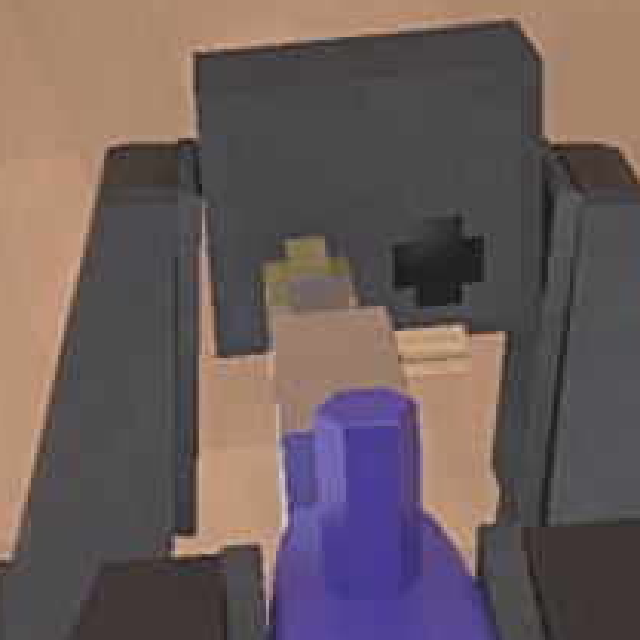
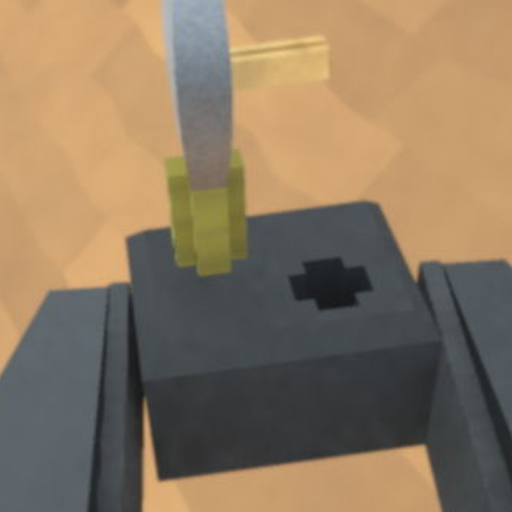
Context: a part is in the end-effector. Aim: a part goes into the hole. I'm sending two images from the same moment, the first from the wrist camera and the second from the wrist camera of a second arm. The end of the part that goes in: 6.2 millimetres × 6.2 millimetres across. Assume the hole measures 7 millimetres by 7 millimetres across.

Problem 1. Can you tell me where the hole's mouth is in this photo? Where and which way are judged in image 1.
(438, 262)
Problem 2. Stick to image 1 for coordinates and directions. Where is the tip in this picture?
(306, 276)
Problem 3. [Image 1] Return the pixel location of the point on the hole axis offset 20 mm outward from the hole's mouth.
(473, 359)
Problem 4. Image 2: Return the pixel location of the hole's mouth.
(330, 283)
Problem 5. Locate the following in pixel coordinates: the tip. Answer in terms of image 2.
(210, 253)
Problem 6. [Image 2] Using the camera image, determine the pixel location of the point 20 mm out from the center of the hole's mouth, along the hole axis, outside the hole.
(339, 76)
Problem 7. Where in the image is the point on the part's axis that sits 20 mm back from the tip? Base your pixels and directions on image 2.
(194, 34)
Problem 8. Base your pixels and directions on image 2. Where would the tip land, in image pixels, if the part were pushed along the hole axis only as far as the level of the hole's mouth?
(212, 289)
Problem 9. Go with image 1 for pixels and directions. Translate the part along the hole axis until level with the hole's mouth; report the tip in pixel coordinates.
(302, 258)
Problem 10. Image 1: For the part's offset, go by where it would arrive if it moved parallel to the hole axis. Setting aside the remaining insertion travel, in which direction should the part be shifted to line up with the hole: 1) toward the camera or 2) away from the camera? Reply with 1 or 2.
2
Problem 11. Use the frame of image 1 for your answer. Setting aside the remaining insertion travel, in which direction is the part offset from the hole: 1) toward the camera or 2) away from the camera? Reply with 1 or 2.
1
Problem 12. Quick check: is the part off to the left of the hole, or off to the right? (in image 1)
It's off to the left.
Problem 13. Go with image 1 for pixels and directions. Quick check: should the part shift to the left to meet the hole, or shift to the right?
It should shift to the right.
